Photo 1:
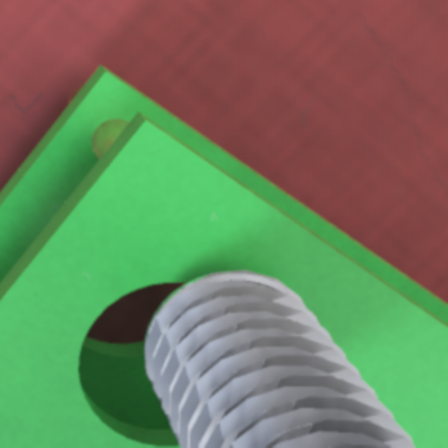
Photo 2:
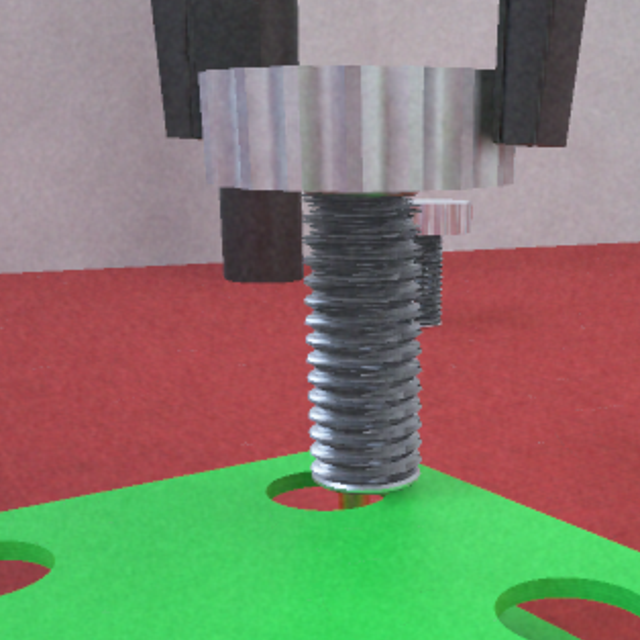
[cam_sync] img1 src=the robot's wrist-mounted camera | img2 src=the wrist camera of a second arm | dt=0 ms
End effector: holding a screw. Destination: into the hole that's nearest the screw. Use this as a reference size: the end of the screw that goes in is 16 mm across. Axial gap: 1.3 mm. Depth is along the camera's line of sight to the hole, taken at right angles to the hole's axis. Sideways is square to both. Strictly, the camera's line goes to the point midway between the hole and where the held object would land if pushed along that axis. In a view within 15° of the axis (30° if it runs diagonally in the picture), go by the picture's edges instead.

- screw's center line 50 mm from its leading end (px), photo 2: (359, 89)
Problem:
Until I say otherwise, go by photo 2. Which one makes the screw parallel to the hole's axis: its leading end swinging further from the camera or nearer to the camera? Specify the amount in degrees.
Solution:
nearer, 1°
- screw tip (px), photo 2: (366, 476)
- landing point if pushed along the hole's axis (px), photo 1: (222, 335)
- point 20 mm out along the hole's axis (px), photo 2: (325, 346)
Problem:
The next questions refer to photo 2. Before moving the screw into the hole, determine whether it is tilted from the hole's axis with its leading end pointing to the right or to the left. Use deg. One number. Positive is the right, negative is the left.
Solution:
+1
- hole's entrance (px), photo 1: (170, 365)
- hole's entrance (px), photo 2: (327, 489)
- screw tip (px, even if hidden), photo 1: (227, 343)
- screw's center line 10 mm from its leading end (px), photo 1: (269, 413)
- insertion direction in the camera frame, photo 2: [-0.01, 0.93, 0.36]
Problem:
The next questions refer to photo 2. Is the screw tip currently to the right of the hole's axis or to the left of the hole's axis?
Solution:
right
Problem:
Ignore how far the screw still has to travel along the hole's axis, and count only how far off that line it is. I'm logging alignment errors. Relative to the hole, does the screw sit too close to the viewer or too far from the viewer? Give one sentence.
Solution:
It sits too far from the viewer.
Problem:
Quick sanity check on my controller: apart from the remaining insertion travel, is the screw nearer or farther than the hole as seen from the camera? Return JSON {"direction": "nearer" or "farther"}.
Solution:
{"direction": "farther"}
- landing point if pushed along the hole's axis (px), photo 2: (366, 485)
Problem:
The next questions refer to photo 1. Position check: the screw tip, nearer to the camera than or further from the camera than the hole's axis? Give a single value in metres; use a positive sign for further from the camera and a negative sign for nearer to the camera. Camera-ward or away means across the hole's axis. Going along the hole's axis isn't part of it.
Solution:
-0.0004
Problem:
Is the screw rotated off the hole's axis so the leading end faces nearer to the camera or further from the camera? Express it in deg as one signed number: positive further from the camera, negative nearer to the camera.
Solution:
-1
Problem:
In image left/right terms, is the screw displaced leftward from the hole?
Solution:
No
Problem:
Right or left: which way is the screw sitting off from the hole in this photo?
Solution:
right
